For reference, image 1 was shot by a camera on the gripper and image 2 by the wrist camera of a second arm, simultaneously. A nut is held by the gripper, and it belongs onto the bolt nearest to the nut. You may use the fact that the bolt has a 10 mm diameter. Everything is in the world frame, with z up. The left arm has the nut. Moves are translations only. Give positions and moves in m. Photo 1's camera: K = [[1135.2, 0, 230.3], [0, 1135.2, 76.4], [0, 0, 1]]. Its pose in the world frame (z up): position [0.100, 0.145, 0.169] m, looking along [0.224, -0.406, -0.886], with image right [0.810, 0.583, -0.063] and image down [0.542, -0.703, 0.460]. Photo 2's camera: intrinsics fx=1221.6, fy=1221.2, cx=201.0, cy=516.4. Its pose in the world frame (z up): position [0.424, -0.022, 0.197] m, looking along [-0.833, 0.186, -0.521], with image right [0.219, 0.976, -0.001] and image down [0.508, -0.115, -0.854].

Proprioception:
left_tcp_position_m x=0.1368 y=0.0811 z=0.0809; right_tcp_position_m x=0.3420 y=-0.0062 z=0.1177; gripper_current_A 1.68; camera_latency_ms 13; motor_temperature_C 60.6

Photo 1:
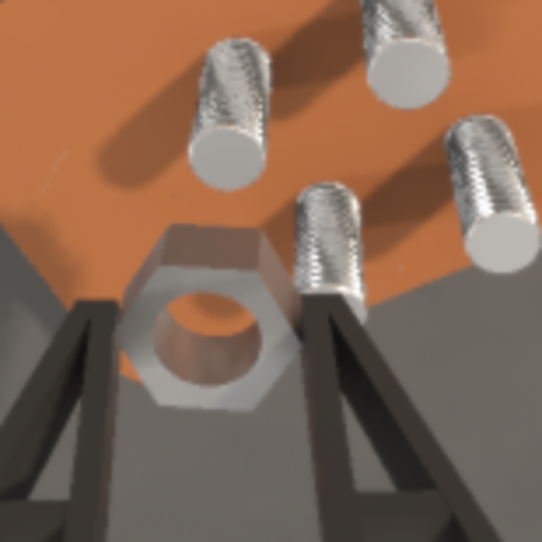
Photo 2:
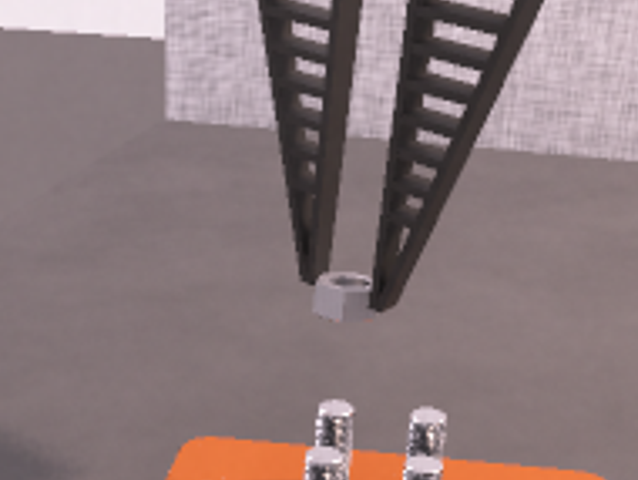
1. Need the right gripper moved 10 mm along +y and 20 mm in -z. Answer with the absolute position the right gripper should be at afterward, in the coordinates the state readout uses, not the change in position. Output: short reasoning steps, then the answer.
Now at x=0.3420 y=-0.0062 z=0.1177
Move by x=0.0000 y=0.0100 z=-0.0200
x: 0.3420 + 0.0000 = 0.3420
y: -0.0062 + 0.0100 = 0.0038
z: 0.1177 - 0.0200 = 0.0977
Answer: x=0.3420 y=0.0038 z=0.0977
